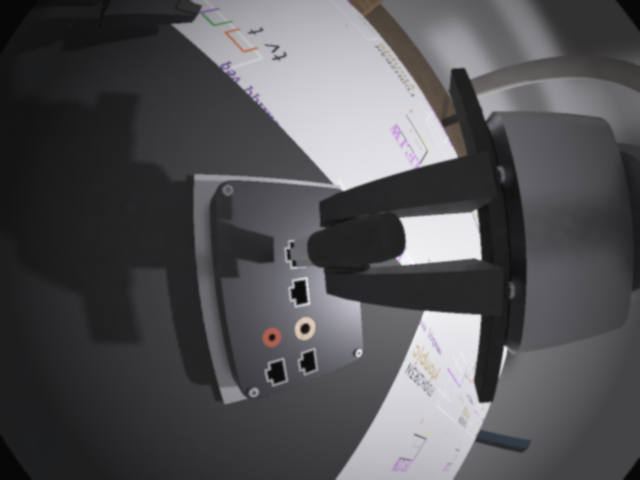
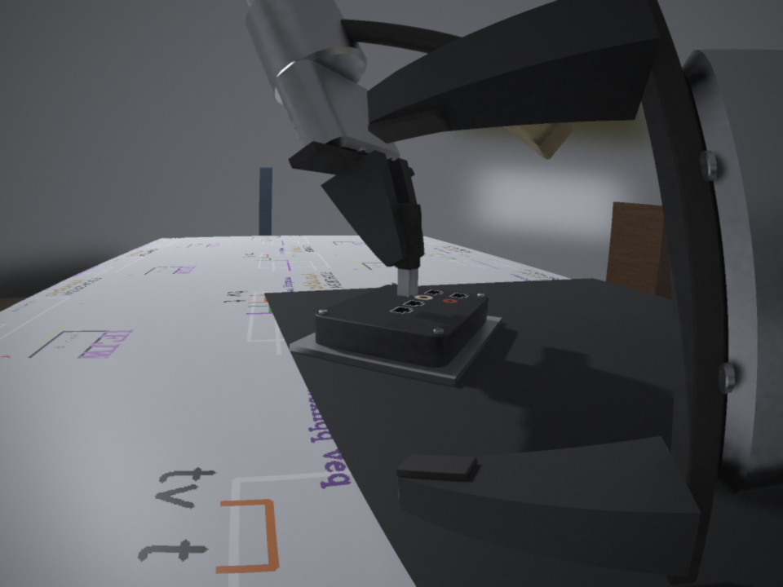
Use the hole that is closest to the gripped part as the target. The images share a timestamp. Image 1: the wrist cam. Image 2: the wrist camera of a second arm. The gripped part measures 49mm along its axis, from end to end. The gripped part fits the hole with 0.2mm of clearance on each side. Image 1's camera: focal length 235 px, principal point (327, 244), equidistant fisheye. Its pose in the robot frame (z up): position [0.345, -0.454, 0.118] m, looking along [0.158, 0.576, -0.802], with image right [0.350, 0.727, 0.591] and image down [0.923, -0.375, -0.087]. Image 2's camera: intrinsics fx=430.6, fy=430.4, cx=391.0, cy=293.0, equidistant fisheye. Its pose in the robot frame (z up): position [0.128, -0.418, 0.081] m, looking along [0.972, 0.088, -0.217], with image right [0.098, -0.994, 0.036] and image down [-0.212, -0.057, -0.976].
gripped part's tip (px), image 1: (301, 253)
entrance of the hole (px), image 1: (297, 254)
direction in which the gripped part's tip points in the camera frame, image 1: [-0.59, 0.13, 0.80]
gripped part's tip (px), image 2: (406, 293)
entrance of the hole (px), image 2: (400, 309)
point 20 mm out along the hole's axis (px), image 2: (402, 274)
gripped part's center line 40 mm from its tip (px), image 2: (408, 221)
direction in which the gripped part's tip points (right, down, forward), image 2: [-0.02, 0.97, 0.26]
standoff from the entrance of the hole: 10 mm
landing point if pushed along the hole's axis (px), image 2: (406, 310)
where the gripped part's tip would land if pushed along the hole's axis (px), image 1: (291, 254)

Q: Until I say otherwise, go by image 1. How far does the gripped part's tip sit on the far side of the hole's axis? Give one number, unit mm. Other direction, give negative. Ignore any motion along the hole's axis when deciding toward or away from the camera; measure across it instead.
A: -3

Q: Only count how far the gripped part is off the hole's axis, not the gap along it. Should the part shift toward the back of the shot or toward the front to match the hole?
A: Toward the back

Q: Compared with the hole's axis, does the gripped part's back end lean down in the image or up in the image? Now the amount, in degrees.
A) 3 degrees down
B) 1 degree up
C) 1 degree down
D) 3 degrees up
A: D

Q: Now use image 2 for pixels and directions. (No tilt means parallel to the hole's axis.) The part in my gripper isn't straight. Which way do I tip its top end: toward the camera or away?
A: Away from the camera.

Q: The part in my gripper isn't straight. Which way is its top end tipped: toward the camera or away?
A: Toward the camera.

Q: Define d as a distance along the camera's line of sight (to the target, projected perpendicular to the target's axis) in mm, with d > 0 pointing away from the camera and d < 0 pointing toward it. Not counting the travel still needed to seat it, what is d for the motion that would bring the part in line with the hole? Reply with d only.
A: 1

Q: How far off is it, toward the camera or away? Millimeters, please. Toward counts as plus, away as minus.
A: +1 mm

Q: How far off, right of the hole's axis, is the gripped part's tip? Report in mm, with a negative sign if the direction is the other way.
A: 3

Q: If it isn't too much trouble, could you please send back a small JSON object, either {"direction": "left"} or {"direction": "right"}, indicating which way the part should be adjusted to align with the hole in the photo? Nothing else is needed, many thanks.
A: {"direction": "left"}
